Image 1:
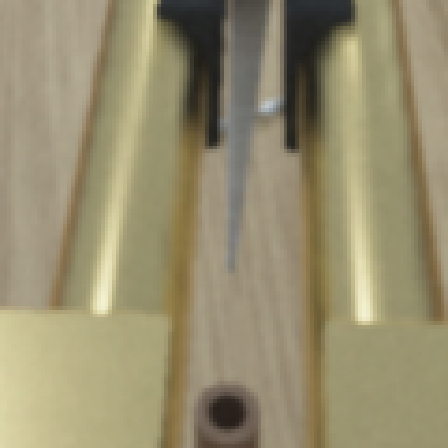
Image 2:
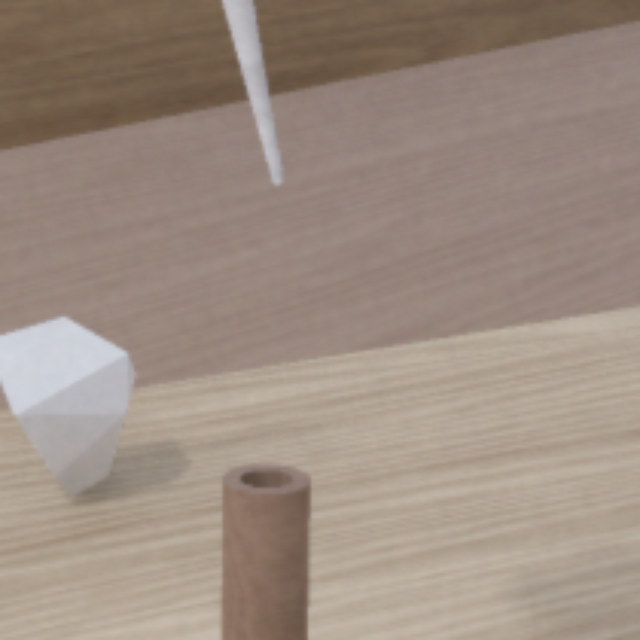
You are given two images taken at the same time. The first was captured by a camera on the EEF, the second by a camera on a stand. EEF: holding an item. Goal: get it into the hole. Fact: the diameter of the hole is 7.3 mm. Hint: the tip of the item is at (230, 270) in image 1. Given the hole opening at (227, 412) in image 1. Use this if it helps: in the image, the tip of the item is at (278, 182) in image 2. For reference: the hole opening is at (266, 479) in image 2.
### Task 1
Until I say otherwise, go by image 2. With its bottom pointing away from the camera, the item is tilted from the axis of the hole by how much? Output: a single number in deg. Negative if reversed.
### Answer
3

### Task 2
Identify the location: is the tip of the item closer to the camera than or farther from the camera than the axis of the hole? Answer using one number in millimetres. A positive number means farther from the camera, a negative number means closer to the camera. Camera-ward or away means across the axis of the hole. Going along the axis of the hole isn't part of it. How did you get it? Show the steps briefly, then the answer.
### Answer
Image 2: bottom at (278, 182), hole at (266, 479)
Image 1: bottom at (230, 270), hole at (227, 412)
Let g be the gap along the axis, d the offset away from image 2's camera, and s the offset to the right in image 2
s ≈ 1.2 mm
In image 2 it looks 38.8 mm out along the axis: 0.94 g + 0.34 d = 38.8
In image 1 it looks 0.1 mm across the axis (right is positive): 0.92 d - 0.39 s = 0.1
Solving: g = 41.1 mm, d = 0.6 mm
=> 0.6

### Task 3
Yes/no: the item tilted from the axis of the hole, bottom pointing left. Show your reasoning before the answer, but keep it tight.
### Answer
Bottom at (278, 182)
20 mm back along its center line: (245, 34)
If it were straight, that would be at (280, 29)
The difference has a component of 35.1 px left
At about 7.8 px/mm, that's 35.1 / 7.8 = 4.5 mm
Its rear end leans asin(4.5 / 20) = 13° that way, so its bottom points right
=> no
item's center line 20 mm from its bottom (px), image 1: (238, 164)
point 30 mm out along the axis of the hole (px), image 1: (229, 306)
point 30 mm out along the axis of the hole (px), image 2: (268, 265)
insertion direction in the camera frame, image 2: [0.00, 0.96, 0.29]
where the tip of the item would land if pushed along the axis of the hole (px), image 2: (275, 477)
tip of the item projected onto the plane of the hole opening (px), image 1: (228, 419)
